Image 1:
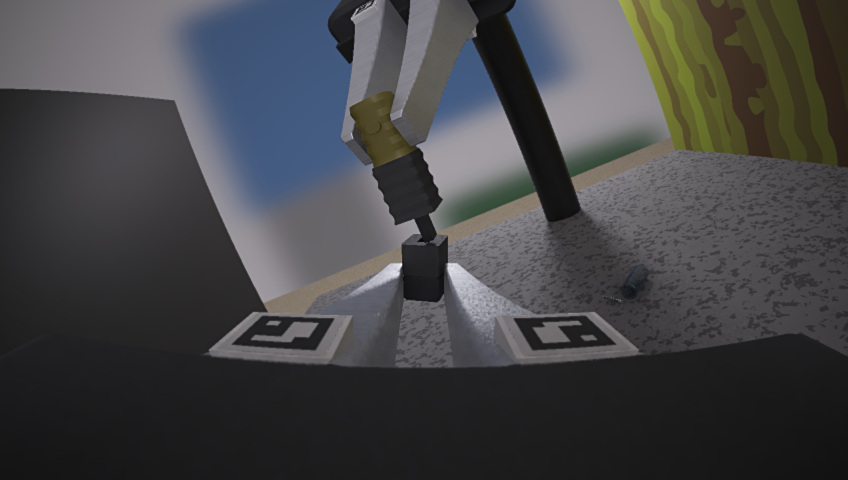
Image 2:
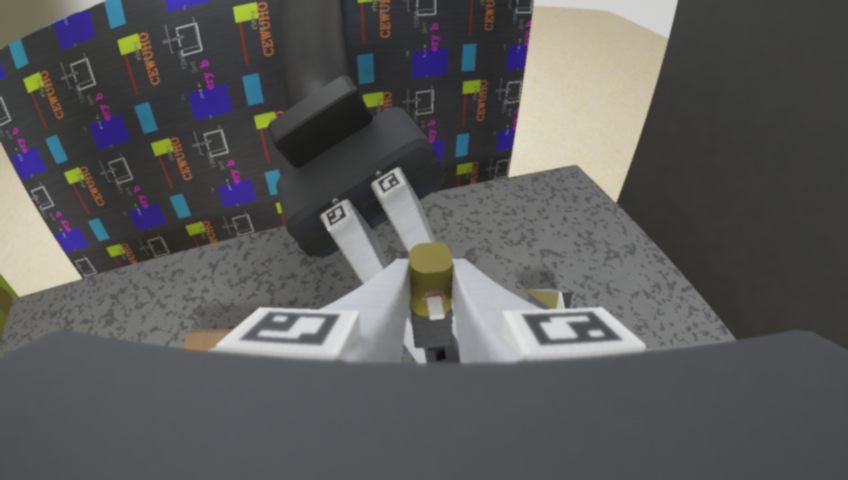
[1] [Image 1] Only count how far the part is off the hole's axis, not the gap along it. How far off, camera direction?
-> 5.2 mm too close to the camera.

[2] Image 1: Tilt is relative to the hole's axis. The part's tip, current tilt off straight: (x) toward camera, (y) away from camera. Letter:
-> y

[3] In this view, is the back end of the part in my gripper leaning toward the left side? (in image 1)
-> Yes

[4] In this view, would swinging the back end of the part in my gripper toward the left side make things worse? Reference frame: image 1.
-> Yes

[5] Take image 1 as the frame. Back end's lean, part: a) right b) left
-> b

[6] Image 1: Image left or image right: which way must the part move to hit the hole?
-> Image left

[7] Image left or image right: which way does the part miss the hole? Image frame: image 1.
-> Image right

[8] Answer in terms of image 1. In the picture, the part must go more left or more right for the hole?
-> More left
